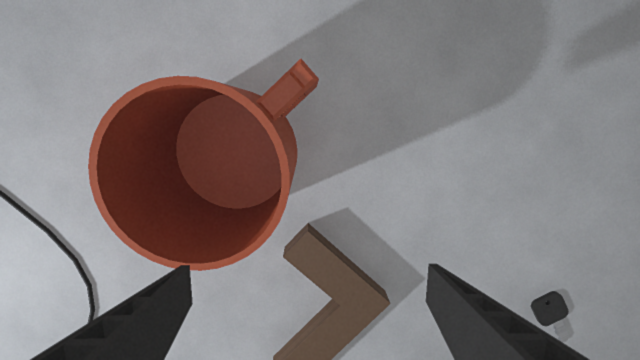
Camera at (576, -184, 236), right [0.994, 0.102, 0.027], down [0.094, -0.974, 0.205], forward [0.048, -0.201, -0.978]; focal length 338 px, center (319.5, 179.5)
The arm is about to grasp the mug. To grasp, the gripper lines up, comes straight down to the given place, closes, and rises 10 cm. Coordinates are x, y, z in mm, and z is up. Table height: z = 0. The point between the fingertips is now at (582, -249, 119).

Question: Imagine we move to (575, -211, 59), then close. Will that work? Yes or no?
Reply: Yes
